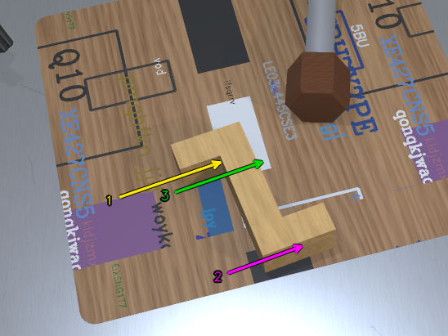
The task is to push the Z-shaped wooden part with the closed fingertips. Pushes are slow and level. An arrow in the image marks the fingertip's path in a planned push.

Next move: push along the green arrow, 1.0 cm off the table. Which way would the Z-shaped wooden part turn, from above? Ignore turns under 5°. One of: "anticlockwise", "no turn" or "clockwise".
clockwise
